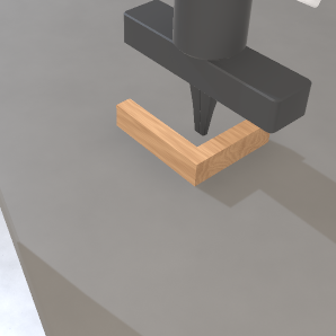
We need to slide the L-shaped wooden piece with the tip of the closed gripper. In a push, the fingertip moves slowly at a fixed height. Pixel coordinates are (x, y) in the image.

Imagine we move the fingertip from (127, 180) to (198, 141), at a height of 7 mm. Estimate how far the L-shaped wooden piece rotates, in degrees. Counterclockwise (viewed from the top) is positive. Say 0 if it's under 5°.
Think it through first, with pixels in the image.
In the image, it goes mostly right.
The center of mass is at (190, 141).
The push's line passes through the center of mass.
Pushing right, through the center of mass, slides it with almost no turn.
Answer: 0
